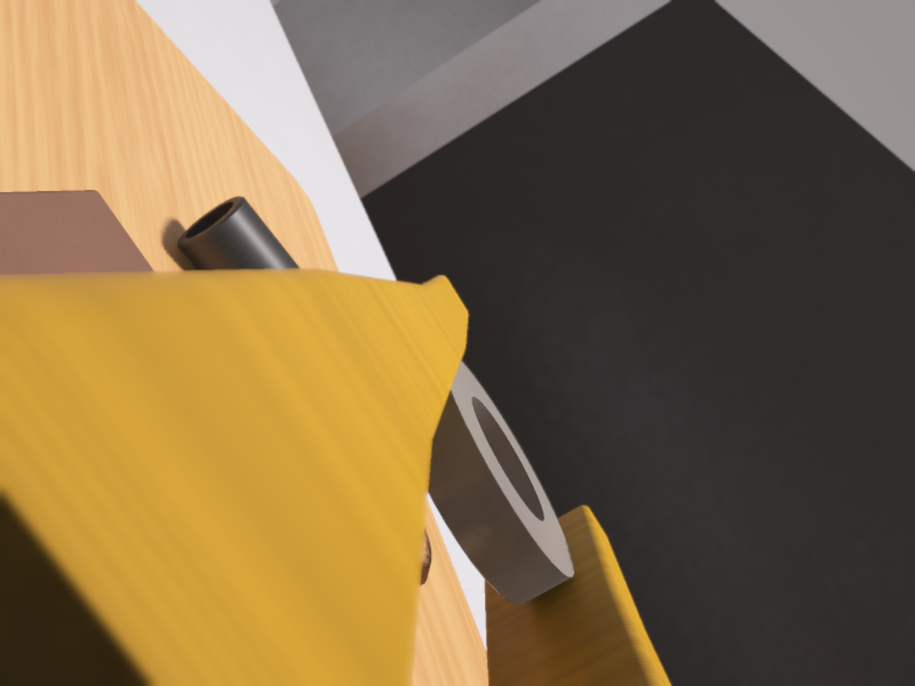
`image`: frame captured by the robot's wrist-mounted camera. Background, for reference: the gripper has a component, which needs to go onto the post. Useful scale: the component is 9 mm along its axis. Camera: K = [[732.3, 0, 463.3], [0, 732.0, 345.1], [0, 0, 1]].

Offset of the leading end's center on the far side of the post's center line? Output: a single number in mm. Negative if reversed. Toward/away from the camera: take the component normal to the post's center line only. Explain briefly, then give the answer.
Leading end at [460, 484], post at [402, 516]
Gap along the axis ≈ 10.8 mm
Pushed straight on, it lands at [403, 517]
Its miss has a component of 0.4 px to the far side
Scale that way ≈ 1.88 px/mm
Offset = 0.4 / 1.88 = 0.2 mm
=> 0.2

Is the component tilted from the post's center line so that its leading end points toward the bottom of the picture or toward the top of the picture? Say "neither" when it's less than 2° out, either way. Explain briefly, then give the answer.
Leading end at [460, 484]
10 mm back along its center line: [514, 454]
If it were straight, that would be at [514, 454]
The difference has a component of 0.0 px toward the top of the picture
At about 6.4 px/mm, that's 0.0 / 6.4 = 0.0 mm
Its tail end leans asin(0.0 / 10) = 0° that way
=> neither

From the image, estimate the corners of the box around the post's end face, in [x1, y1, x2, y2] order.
[372, 468, 431, 567]

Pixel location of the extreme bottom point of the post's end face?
[429, 566]

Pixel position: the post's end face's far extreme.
[416, 508]

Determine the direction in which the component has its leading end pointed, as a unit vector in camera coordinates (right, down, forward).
[-0.85, 0.51, 0.12]

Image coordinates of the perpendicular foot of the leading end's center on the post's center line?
[459, 484]
